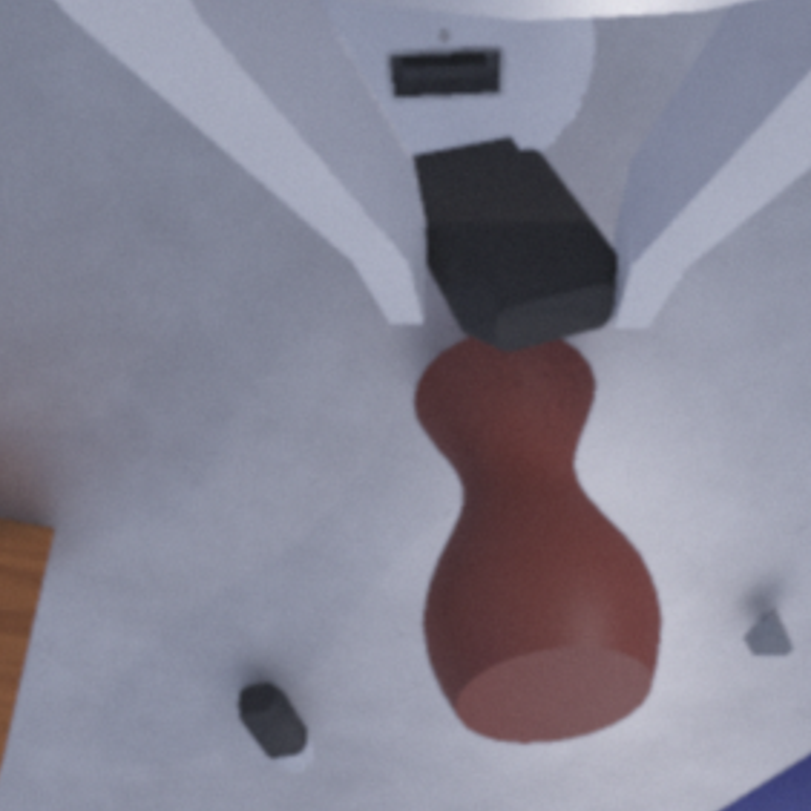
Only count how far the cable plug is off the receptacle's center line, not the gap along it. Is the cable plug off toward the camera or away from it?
away

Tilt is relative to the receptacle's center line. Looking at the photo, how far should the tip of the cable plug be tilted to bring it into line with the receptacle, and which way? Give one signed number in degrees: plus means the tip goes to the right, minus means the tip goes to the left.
14°

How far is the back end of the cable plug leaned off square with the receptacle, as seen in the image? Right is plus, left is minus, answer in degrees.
14°

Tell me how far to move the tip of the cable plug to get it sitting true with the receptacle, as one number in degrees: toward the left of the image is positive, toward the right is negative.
-14°
